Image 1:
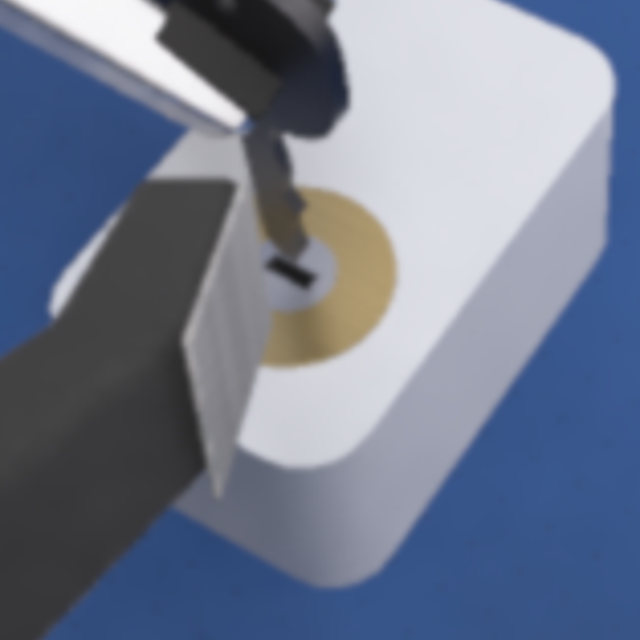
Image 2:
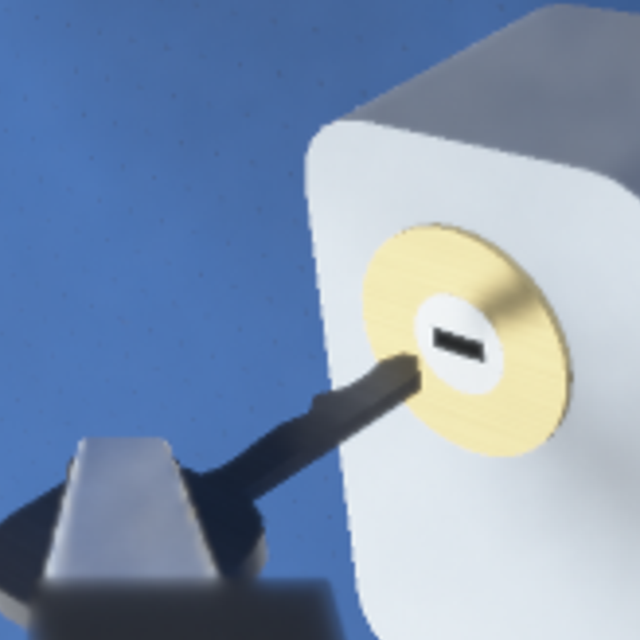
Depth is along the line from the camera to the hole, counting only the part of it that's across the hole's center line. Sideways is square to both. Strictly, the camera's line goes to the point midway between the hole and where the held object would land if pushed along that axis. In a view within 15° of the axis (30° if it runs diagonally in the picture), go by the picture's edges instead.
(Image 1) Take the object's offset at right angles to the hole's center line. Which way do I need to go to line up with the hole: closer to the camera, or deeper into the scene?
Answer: Deeper into the scene.
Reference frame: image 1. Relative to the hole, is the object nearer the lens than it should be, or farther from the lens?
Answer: Nearer
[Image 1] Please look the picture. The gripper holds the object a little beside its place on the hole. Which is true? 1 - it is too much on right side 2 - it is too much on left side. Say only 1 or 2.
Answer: 1
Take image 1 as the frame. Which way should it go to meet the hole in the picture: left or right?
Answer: Left
